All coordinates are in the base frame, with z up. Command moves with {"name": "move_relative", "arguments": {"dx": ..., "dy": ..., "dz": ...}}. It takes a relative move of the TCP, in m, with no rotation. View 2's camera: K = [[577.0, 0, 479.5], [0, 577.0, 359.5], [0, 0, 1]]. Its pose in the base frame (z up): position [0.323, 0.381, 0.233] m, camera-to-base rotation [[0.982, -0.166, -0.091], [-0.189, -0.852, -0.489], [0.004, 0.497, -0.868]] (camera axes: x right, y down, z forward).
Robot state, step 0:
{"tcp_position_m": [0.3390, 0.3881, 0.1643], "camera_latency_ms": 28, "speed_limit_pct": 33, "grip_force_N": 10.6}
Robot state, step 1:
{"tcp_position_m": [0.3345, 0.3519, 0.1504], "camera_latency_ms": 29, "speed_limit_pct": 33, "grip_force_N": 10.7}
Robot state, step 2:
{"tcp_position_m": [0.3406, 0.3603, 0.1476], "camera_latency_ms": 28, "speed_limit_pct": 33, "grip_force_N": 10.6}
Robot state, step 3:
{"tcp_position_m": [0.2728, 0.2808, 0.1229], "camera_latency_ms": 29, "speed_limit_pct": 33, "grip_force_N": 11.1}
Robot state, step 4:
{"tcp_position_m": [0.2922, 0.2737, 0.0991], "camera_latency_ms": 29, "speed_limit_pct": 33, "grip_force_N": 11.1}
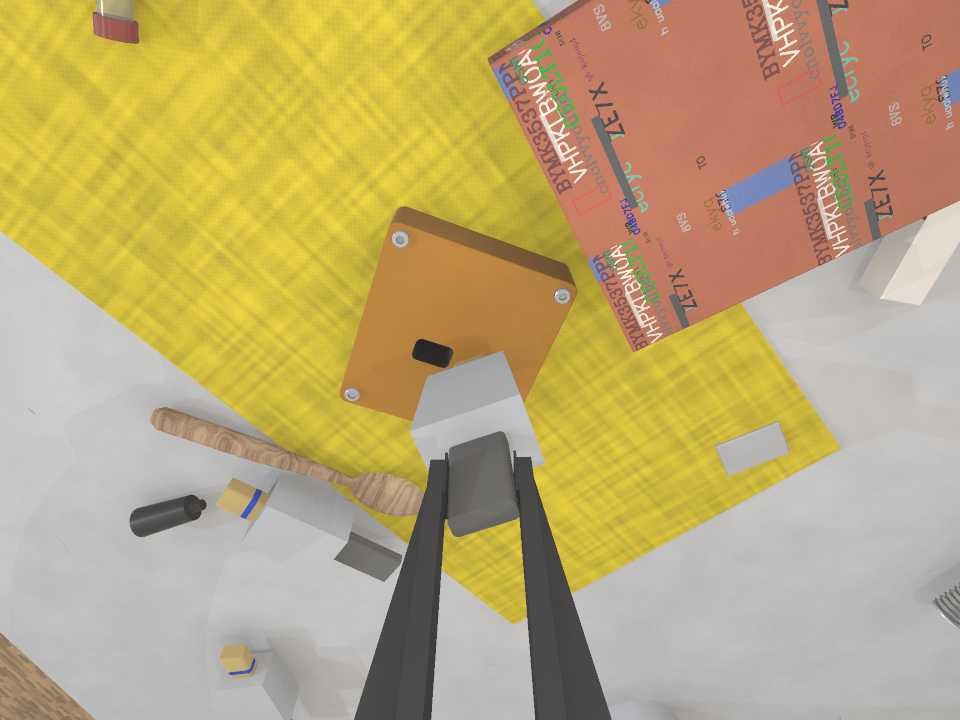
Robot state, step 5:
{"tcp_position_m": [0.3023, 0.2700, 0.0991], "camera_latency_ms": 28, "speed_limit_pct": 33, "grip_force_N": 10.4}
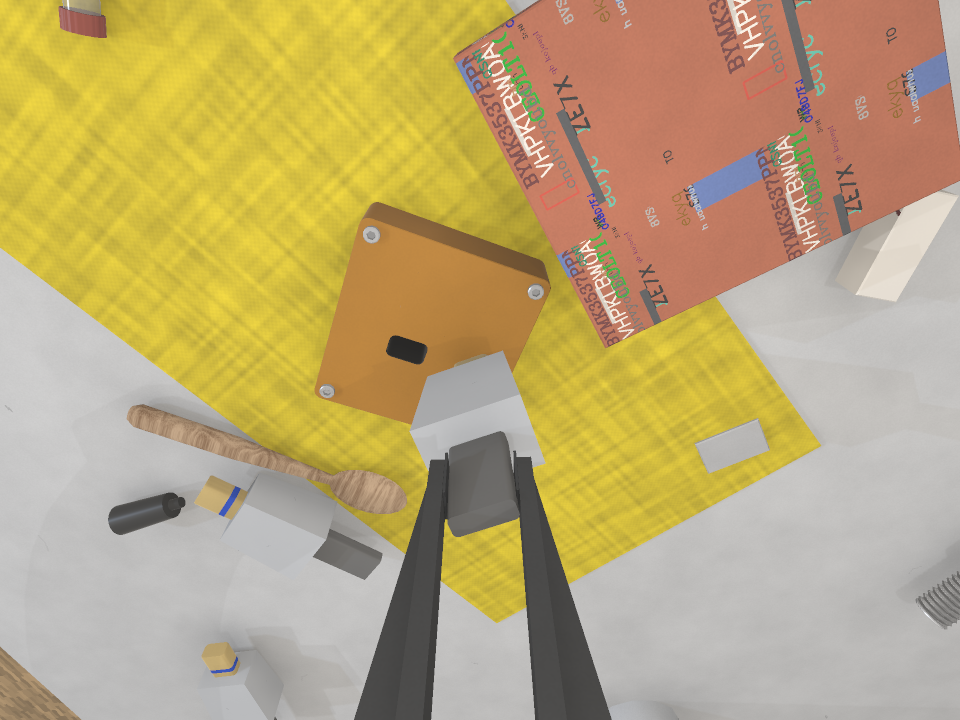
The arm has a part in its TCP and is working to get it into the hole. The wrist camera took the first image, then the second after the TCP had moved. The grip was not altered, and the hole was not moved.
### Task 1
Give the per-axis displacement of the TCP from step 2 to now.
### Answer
[-0.0383, -0.0903, -0.0485]
